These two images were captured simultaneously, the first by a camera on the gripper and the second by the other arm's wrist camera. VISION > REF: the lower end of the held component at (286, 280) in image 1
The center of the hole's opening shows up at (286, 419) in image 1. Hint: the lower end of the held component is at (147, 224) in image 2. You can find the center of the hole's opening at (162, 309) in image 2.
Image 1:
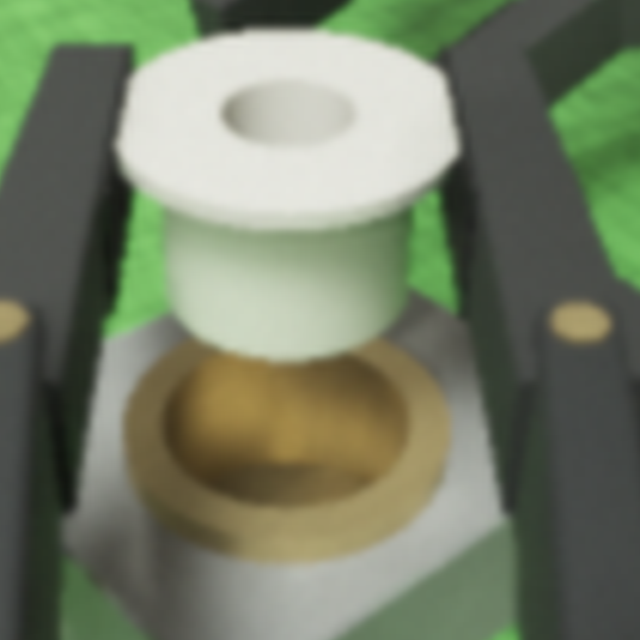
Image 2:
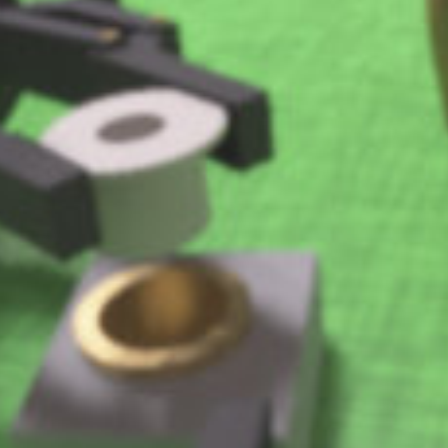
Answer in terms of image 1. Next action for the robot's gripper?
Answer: It's lined up and straight, so slide it straight in.
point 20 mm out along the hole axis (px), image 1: (286, 293)
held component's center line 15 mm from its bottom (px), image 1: (287, 170)
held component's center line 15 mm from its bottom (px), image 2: (136, 160)
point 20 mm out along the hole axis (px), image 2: (148, 232)
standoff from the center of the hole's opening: 22.0 mm
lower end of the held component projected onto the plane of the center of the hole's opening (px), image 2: (162, 309)
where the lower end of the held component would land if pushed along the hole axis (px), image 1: (286, 419)
